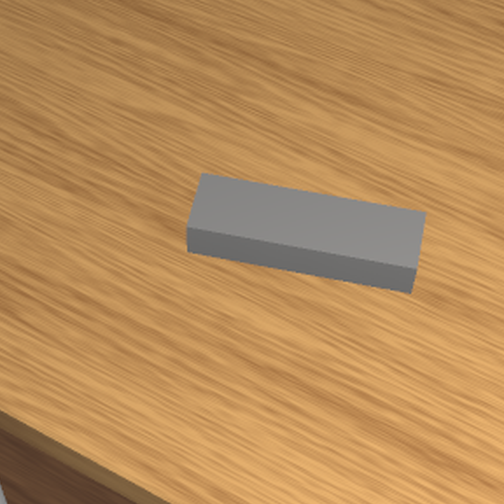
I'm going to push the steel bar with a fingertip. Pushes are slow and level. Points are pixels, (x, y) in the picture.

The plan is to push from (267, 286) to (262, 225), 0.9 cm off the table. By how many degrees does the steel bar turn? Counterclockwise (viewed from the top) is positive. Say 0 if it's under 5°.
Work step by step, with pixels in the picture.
In the picture, it goes mostly up.
The center of mass is at (305, 232).
The push's line passes left of the center of mass.
Pushing up, left of the center of mass, turns it clockwise.
Answer: -30
